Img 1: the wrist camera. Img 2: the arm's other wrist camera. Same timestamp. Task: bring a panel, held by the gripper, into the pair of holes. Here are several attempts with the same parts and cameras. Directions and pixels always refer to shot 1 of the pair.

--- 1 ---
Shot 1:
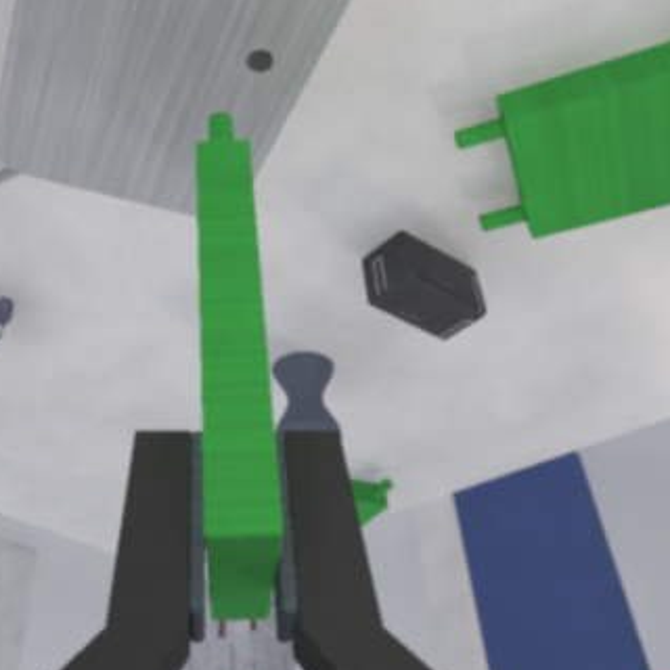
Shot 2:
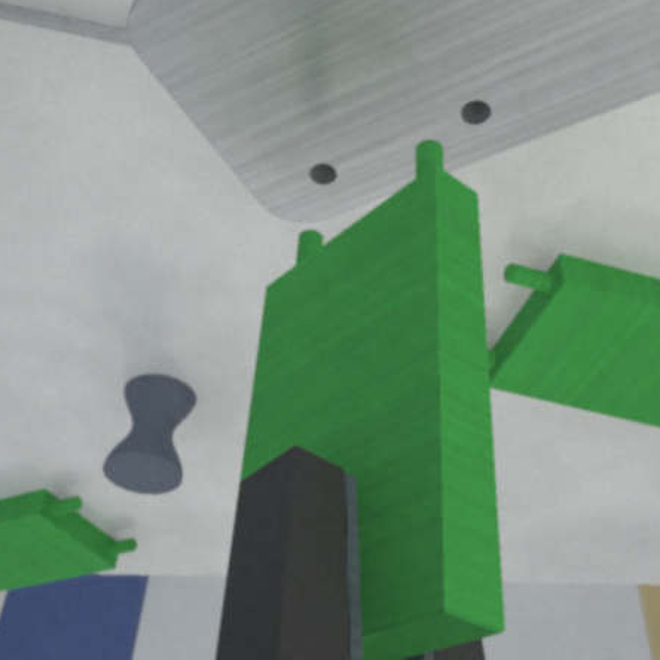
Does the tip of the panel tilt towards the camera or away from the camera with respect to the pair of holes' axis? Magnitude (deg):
4 deg towards
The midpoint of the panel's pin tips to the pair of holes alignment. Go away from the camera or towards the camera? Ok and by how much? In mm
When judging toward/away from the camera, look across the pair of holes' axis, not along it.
5 mm towards
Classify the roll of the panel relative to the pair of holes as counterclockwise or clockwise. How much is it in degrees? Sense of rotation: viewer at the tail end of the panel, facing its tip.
20 deg counterclockwise
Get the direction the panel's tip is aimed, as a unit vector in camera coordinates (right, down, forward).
[-0.02, -0.77, 0.64]

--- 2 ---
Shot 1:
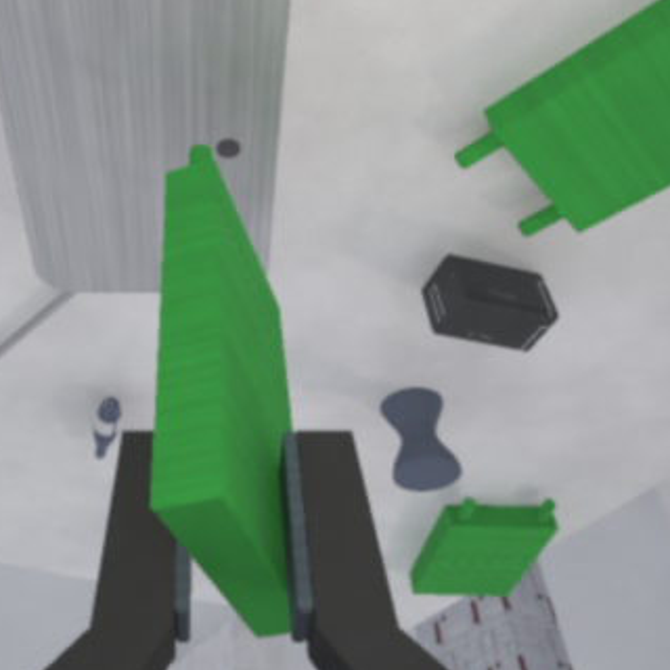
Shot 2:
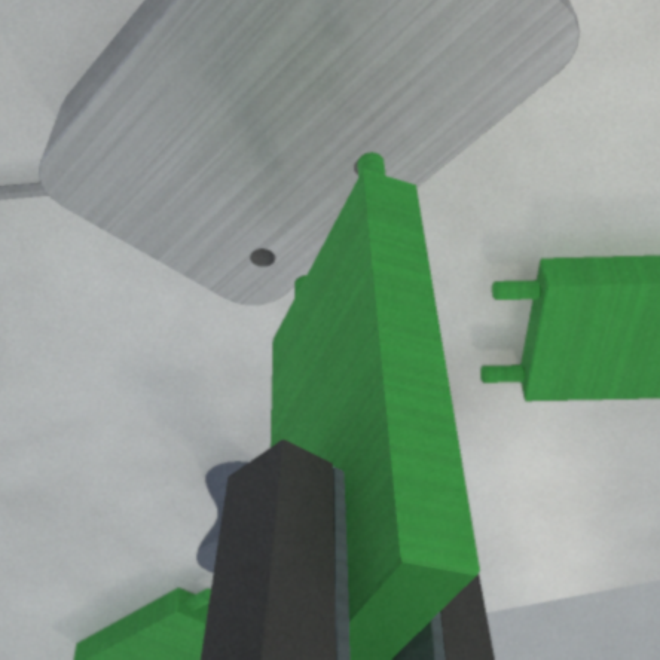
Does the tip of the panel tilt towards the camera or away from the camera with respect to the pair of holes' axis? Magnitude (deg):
1 deg away
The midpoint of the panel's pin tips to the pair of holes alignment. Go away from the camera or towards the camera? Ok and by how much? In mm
8 mm away
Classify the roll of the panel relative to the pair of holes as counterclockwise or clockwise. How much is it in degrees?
20 deg counterclockwise
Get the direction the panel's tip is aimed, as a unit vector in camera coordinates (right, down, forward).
[-0.01, -0.66, 0.75]
